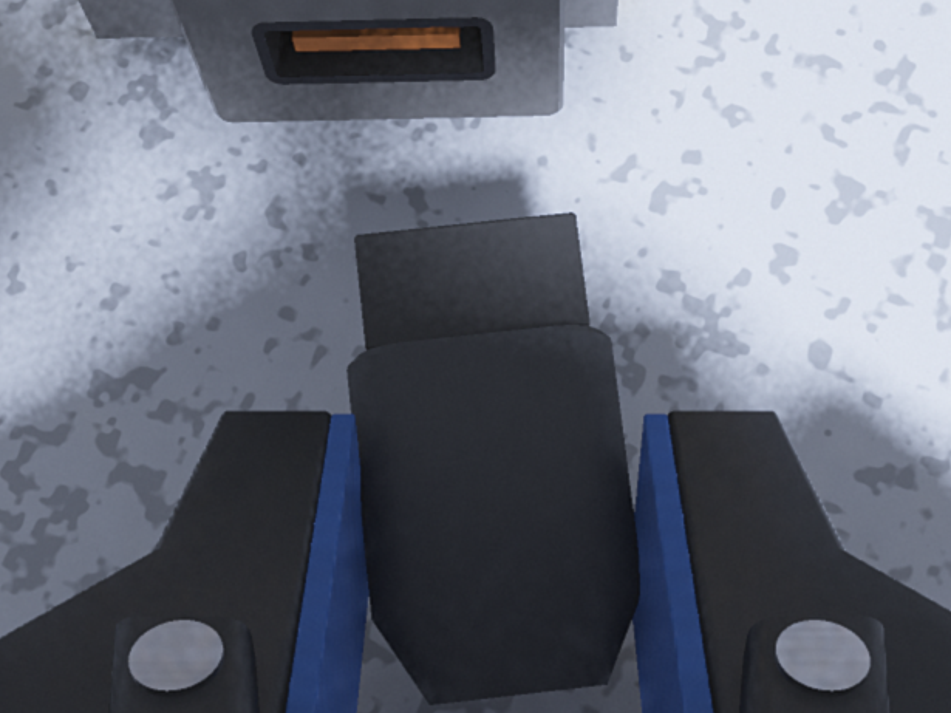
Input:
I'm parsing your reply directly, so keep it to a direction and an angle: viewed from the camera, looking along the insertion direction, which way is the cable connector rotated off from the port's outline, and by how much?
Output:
clockwise 2°
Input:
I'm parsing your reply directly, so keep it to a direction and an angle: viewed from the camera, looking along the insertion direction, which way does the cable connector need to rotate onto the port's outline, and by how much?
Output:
counterclockwise 2°
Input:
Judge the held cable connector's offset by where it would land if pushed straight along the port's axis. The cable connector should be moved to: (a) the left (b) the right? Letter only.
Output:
a
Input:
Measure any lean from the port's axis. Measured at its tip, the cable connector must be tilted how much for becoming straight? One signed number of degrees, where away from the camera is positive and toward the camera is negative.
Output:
+10°
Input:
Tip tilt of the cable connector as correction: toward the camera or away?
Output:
As correction, the tip should be tilted 10° away from the camera.
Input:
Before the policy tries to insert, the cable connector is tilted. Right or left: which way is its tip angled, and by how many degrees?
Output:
Left, 7 degrees
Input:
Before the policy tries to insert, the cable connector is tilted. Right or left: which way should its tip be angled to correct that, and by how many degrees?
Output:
Right, 7 degrees
